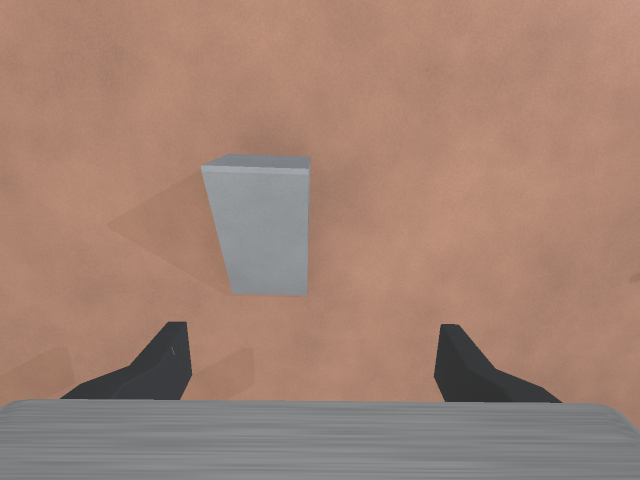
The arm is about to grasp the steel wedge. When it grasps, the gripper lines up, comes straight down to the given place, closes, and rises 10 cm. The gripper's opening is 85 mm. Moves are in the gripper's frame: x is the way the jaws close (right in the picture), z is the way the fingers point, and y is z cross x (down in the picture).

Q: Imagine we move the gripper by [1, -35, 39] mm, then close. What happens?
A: It's held firmly, and lifts cleanly.

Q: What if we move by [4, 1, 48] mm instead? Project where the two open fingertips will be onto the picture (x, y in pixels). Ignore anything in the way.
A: [232, 290] and [414, 292]

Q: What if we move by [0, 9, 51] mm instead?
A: [225, 302] and [402, 304]

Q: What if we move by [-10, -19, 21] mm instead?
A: [174, 273] and [398, 276]

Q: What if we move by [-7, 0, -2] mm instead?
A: [165, 351] and [416, 354]

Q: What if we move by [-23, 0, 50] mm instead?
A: [174, 285] and [355, 287]
